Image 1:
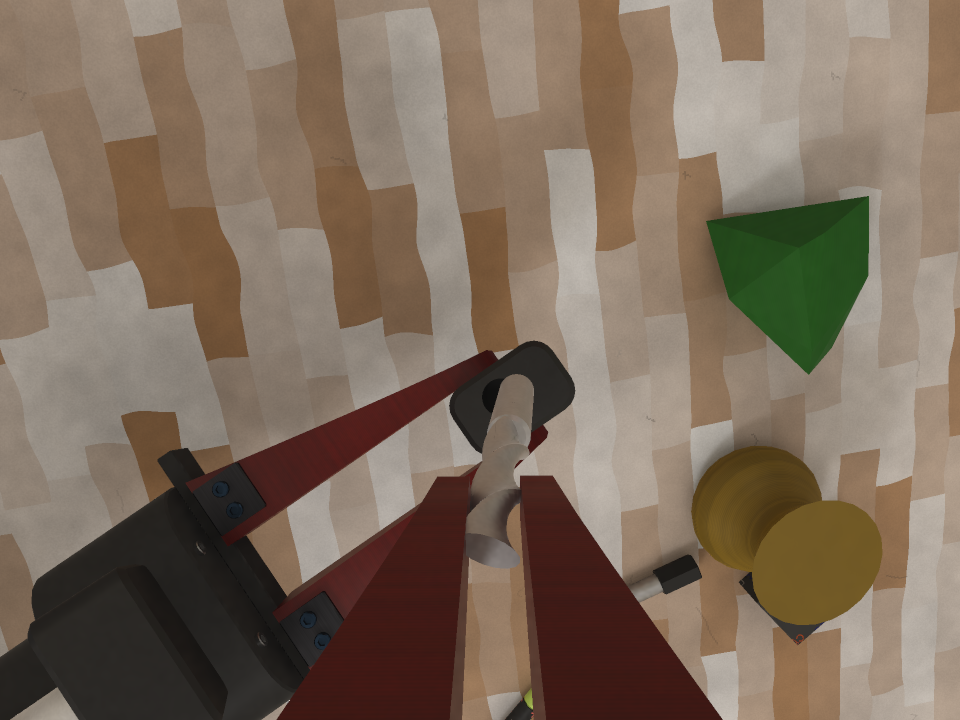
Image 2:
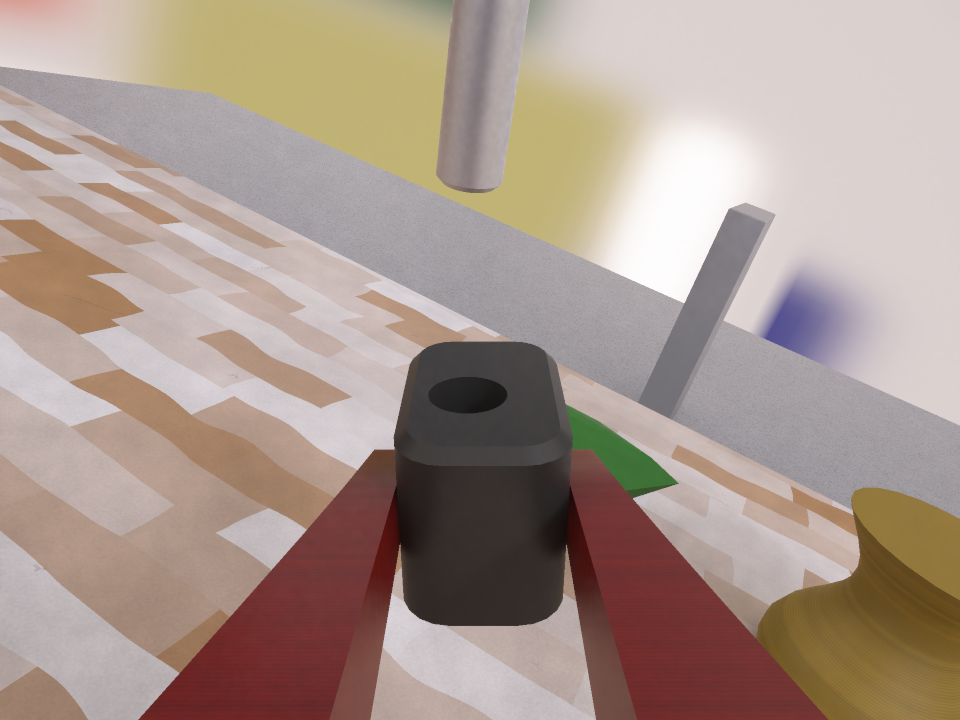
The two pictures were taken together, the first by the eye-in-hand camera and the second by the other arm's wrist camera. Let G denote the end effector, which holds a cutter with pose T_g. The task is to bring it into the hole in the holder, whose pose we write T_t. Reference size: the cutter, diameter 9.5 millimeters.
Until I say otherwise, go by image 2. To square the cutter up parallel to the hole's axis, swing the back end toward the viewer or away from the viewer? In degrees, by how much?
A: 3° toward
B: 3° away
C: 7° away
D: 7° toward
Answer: C

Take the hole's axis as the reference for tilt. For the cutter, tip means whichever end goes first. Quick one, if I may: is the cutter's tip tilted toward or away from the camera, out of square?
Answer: Away

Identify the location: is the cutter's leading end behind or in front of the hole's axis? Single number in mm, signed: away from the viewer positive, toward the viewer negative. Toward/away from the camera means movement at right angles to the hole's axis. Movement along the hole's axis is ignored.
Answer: +6.5

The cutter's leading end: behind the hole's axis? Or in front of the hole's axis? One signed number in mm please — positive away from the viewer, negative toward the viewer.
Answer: +6.5

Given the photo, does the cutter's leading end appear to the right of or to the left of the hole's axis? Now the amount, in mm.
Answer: 0.4 mm right

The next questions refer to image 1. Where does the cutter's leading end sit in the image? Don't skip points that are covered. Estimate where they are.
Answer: [516, 390]

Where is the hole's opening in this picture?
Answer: [500, 397]

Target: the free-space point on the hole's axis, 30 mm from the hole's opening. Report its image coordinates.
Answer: [497, 402]

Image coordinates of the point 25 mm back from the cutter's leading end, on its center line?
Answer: [512, 413]

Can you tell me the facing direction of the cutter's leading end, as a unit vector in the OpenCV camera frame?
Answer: [0.09, -0.18, 0.98]

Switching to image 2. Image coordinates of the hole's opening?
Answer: [467, 394]

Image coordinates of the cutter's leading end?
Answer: [468, 183]

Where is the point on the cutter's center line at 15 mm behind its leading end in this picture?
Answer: [482, 72]

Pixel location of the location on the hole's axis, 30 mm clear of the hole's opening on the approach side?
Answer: [465, 194]

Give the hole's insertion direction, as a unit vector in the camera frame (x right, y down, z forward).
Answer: [0.00, 0.91, 0.42]

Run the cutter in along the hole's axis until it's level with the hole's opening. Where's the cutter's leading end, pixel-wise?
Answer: [470, 375]

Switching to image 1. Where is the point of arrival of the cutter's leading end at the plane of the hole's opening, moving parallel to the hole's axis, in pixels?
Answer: [518, 386]
